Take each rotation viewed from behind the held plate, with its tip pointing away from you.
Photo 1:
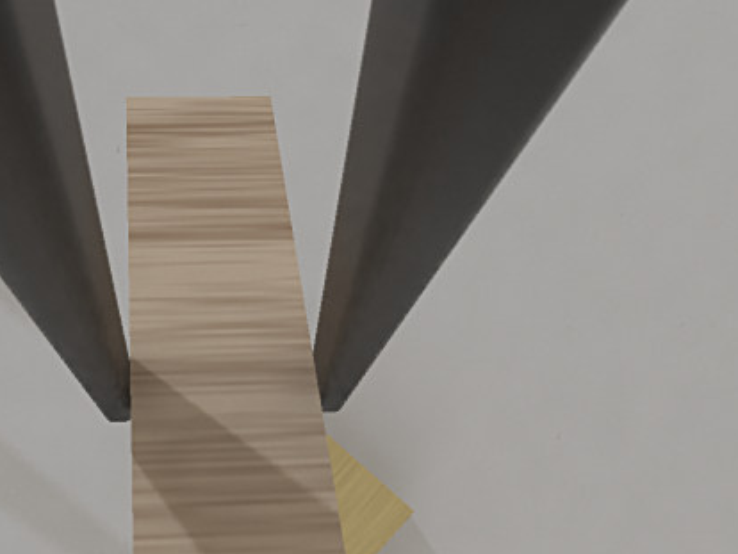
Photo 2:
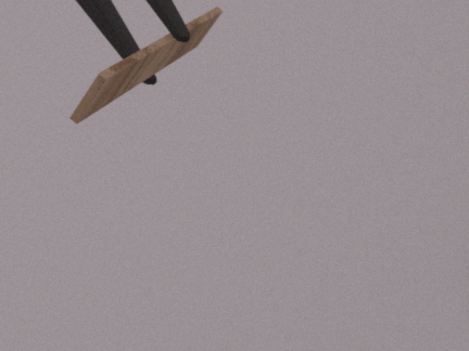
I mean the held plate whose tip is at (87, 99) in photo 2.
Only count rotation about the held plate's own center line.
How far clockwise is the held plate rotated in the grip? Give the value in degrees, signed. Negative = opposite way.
2
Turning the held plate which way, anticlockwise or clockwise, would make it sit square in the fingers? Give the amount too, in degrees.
2° anticlockwise
